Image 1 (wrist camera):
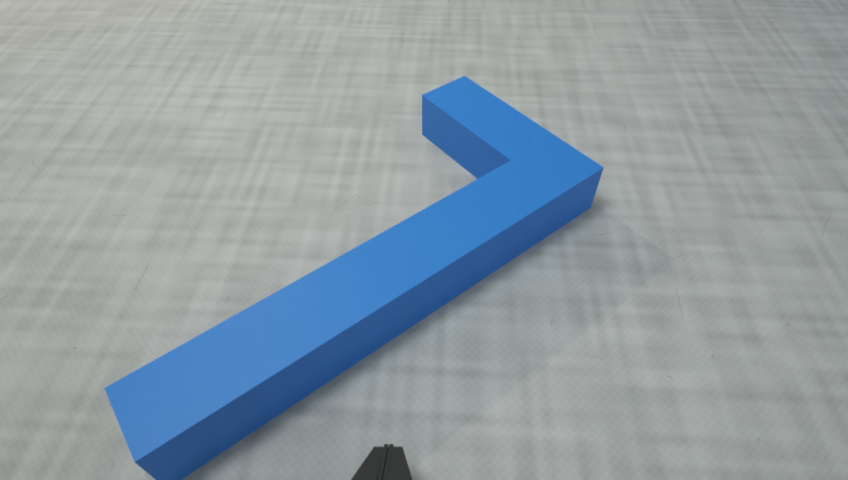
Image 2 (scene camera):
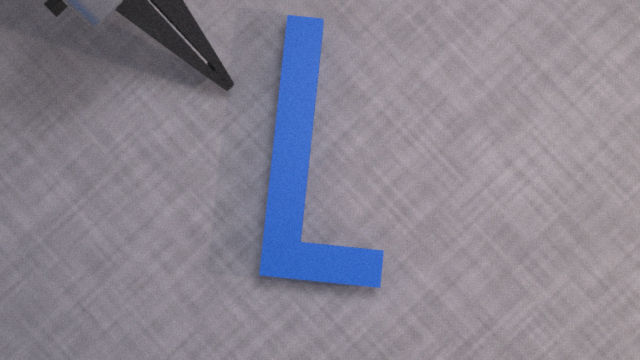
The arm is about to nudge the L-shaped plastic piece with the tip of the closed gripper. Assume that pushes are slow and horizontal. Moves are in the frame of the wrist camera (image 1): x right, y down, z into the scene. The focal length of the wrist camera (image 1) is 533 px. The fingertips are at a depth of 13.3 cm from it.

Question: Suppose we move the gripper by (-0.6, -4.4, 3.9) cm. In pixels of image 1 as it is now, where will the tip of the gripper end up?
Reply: (378, 279)

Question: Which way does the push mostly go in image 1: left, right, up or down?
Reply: up

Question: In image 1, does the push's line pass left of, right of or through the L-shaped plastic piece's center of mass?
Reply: Left of it

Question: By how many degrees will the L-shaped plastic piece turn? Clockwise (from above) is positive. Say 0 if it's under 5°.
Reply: 10
